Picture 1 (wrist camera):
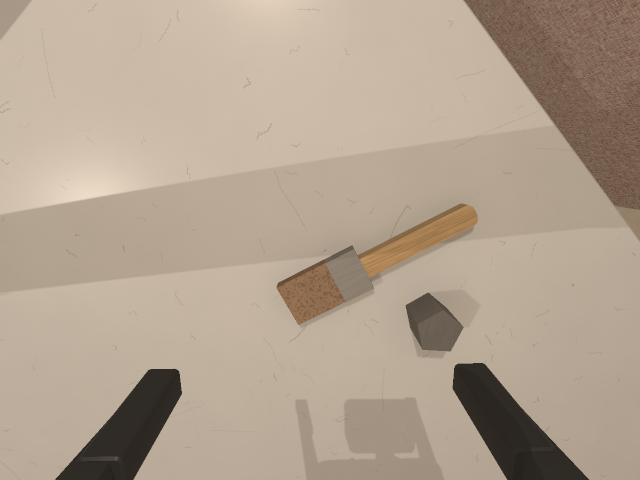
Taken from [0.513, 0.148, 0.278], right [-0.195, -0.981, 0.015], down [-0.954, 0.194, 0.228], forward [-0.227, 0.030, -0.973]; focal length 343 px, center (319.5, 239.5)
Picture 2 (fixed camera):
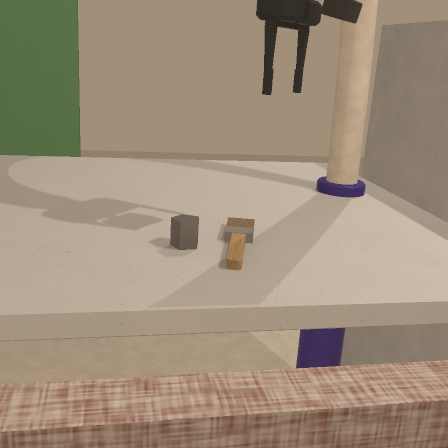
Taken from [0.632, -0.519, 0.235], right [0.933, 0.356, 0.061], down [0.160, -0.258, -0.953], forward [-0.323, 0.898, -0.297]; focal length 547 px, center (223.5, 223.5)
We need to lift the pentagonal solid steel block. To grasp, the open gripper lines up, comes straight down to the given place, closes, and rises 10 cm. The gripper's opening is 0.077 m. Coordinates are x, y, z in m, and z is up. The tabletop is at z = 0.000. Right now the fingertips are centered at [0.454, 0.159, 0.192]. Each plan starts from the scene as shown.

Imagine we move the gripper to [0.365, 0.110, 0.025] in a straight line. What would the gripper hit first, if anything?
The pentagonal solid steel block

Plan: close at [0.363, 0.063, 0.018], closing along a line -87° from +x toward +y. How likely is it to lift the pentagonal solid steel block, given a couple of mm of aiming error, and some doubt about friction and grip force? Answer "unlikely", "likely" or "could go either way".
likely

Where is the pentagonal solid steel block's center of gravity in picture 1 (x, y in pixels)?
[431, 322]
